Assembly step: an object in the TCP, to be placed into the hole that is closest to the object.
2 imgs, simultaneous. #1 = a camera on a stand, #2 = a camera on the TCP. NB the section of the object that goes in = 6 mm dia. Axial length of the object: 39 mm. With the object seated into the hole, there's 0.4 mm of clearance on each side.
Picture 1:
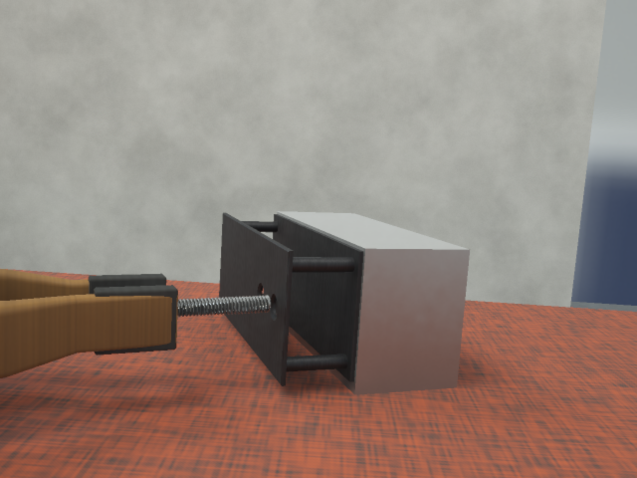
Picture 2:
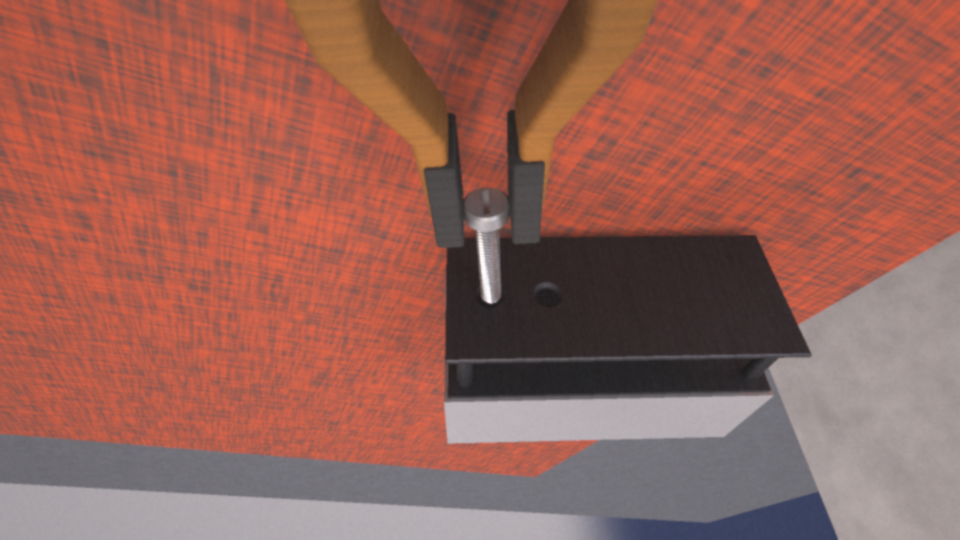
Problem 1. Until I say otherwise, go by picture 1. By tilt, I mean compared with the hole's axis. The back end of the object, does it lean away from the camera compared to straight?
No
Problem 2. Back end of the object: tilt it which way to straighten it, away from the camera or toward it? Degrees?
Away from the camera, 4°
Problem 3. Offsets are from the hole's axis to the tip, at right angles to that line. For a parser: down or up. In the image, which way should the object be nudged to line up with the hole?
down
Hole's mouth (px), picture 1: (273, 307)
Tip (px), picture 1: (268, 303)
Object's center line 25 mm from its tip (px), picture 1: (195, 307)
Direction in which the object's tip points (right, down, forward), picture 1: [0.92, -0.01, 0.40]
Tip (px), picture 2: (490, 295)
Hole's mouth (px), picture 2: (489, 295)
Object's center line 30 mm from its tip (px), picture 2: (487, 227)
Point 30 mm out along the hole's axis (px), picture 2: (494, 229)
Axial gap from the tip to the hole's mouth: 1.8 mm
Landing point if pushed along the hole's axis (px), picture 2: (490, 298)
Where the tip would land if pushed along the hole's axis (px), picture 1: (273, 303)
